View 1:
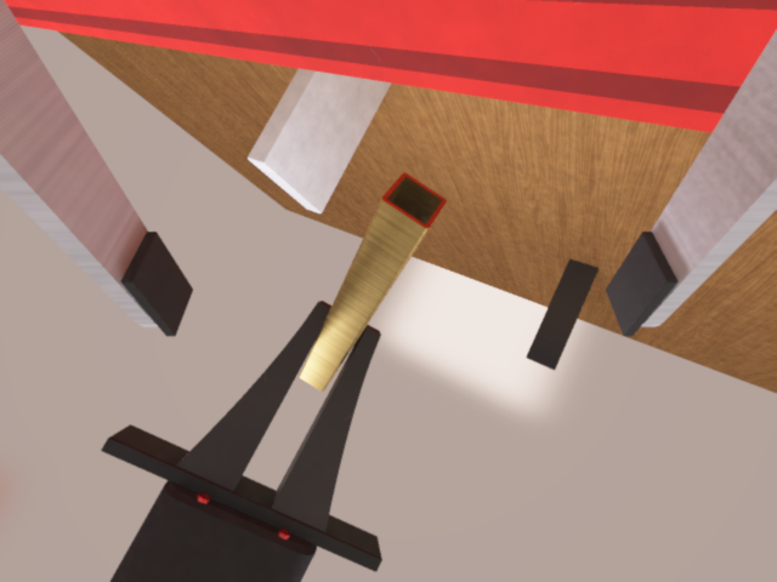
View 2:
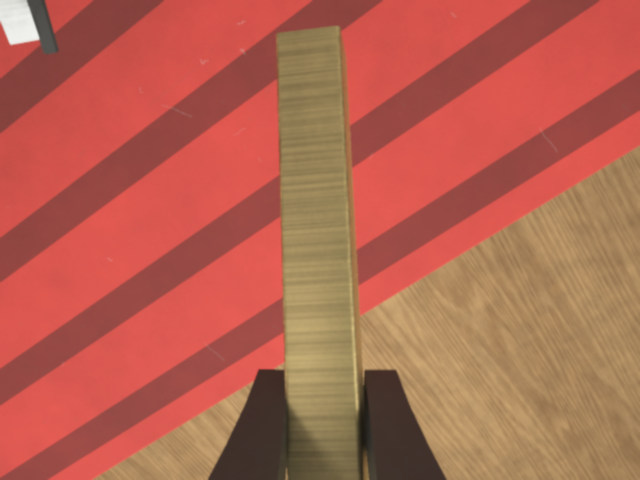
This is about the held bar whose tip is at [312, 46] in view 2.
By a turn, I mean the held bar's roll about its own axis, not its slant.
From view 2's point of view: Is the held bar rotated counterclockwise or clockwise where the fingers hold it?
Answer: Counterclockwise
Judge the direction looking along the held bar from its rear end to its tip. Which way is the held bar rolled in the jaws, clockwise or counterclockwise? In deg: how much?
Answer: Counterclockwise, 8°
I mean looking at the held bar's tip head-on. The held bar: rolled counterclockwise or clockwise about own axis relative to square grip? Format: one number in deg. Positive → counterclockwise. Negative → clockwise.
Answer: -8
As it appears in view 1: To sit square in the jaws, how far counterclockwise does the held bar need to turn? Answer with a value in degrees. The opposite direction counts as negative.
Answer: 8
